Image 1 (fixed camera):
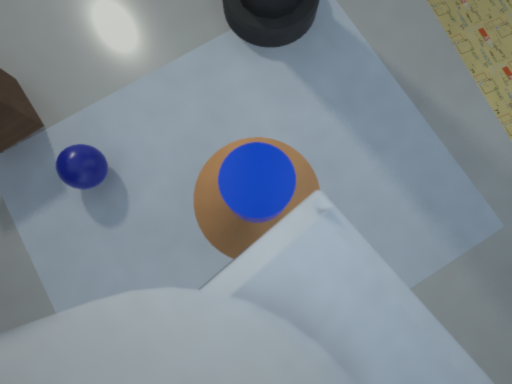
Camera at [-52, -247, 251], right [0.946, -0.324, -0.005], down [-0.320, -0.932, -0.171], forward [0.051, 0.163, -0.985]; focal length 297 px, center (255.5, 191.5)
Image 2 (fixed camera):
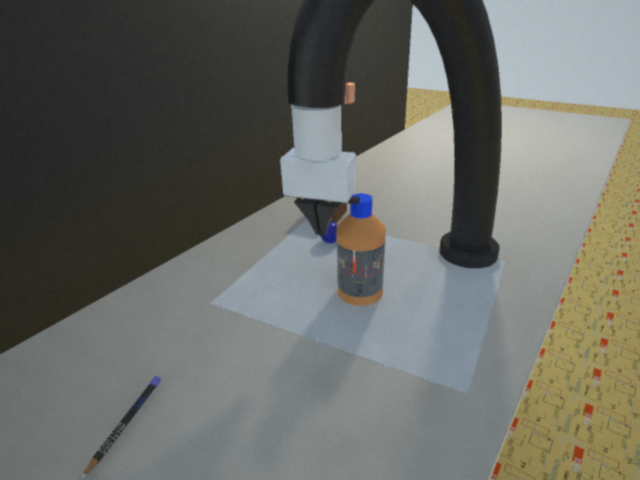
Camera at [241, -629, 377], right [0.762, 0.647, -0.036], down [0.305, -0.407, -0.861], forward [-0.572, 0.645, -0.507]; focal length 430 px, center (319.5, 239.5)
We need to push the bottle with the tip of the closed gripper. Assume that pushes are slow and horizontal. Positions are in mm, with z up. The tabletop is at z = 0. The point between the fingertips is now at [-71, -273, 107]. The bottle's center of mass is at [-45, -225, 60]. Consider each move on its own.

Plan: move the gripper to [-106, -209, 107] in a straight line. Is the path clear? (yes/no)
yes

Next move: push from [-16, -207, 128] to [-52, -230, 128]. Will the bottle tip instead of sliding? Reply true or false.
true

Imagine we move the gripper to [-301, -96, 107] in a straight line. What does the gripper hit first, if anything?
Nothing
